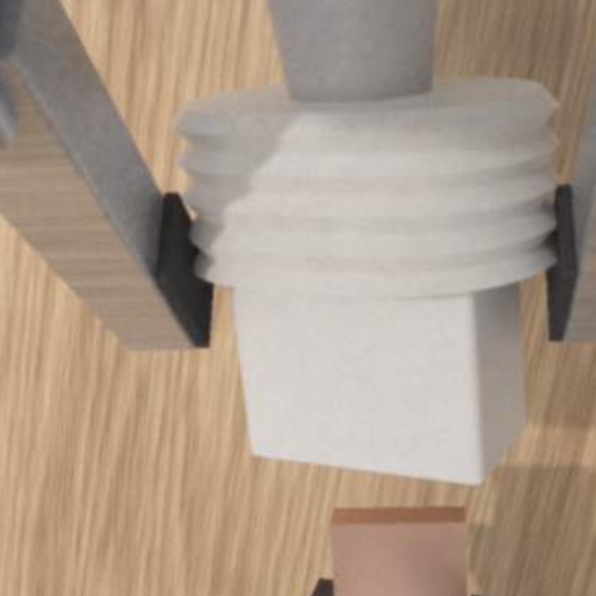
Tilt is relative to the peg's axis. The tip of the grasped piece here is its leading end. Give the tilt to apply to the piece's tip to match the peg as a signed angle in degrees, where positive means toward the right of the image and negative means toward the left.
-2°
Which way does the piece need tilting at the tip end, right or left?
Left
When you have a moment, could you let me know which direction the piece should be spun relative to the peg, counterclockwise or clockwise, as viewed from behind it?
Counterclockwise
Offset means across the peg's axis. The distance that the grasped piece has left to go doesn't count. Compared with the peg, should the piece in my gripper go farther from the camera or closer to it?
It should go farther from the camera.
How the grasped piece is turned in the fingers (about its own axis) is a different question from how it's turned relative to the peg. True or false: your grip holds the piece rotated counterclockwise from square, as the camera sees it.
False
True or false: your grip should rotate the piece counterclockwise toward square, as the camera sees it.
True
